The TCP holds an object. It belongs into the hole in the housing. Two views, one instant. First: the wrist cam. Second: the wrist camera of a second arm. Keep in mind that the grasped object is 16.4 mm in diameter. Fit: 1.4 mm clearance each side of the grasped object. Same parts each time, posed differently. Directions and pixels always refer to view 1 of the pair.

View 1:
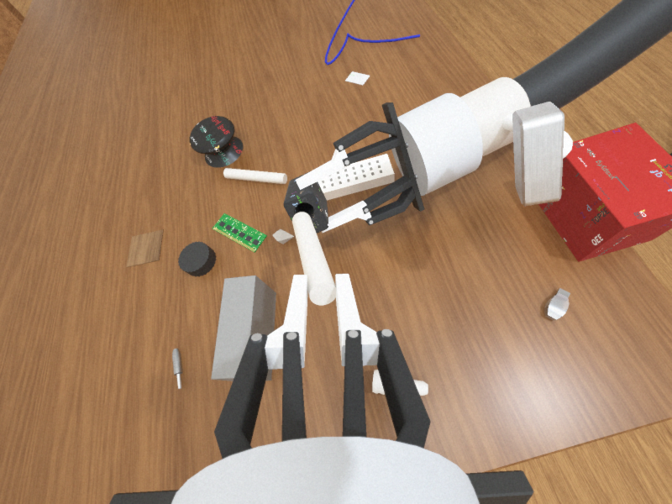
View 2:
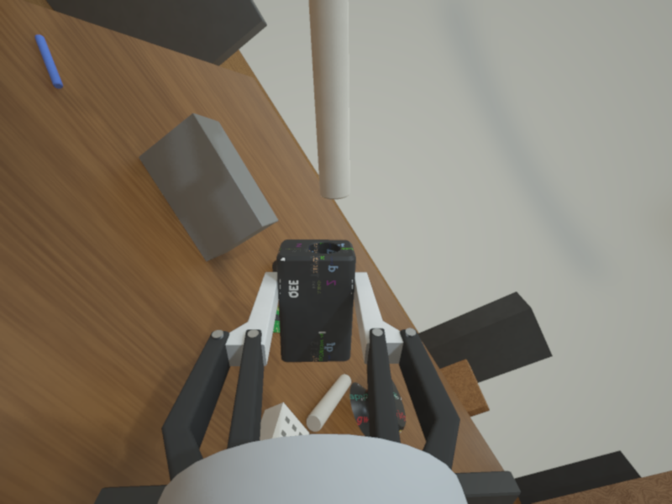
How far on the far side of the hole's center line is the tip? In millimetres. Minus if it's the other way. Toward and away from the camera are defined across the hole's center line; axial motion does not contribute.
-5
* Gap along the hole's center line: 31 mm

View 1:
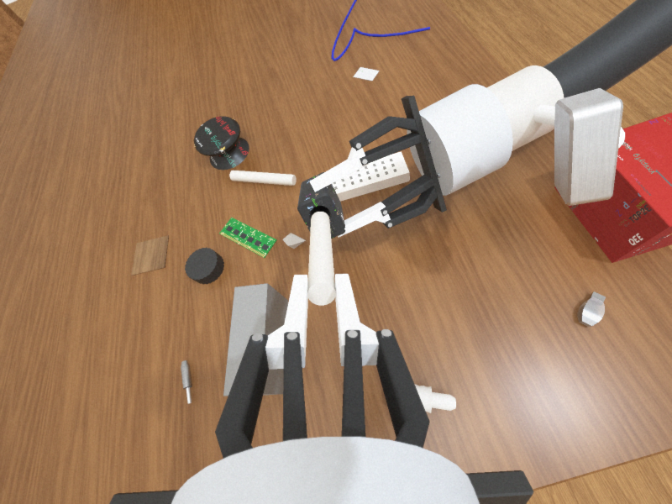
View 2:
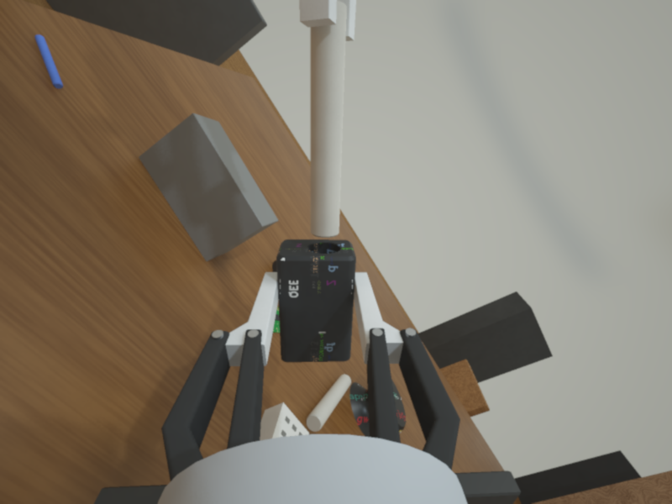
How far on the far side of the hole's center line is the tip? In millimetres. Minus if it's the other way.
0
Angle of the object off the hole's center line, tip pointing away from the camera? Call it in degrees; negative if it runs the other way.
0
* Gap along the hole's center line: 8 mm

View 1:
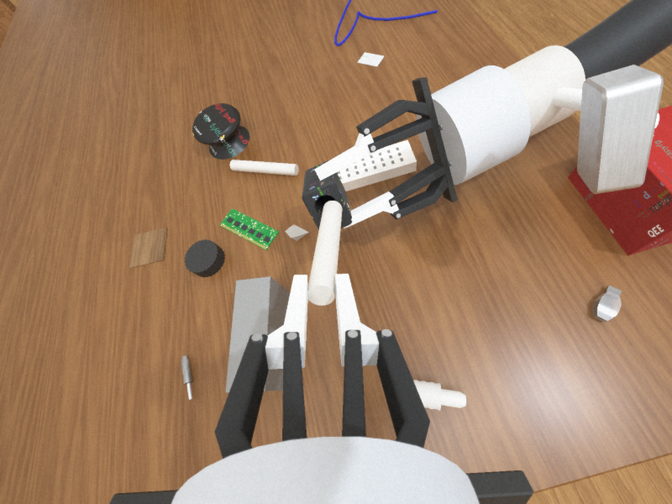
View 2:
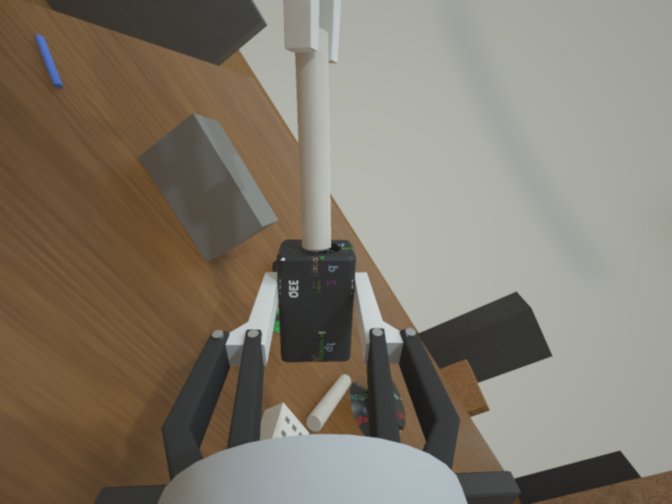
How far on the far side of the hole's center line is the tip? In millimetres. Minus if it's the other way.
3
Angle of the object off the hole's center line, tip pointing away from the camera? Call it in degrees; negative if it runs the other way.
-4
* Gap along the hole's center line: 1 mm

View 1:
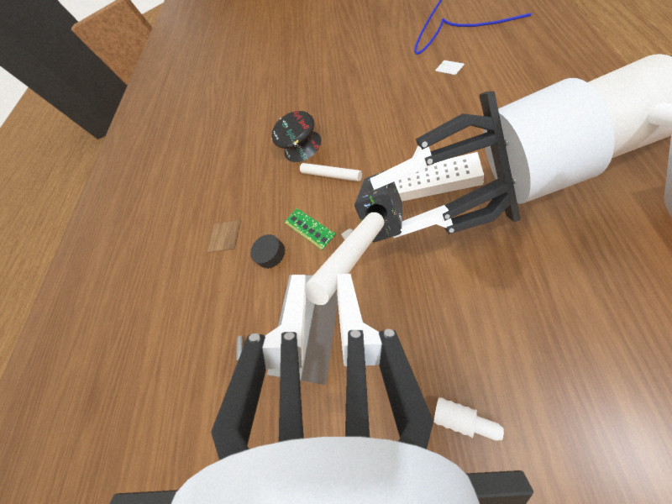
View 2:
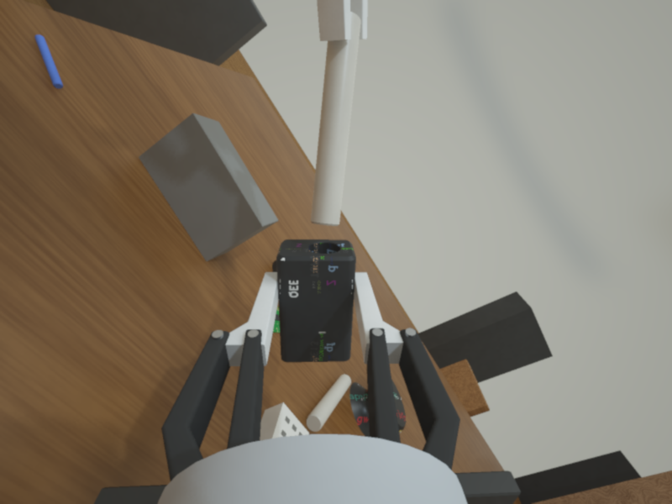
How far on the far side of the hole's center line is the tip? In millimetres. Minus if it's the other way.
0
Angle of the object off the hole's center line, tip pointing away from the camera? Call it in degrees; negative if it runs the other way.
-2
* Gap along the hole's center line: 14 mm

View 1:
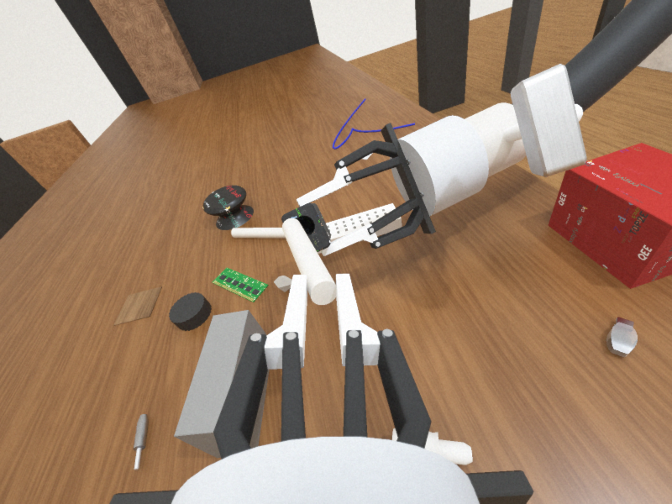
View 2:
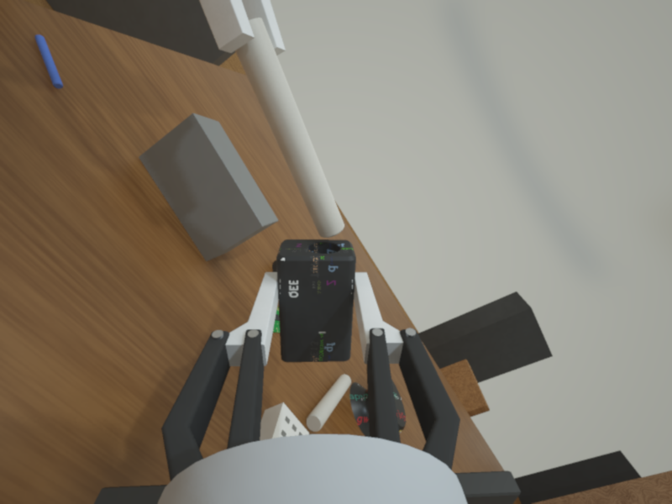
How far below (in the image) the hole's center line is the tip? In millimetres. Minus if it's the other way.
0
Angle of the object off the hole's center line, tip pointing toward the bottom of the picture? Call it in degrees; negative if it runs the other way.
-17
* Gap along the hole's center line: 7 mm
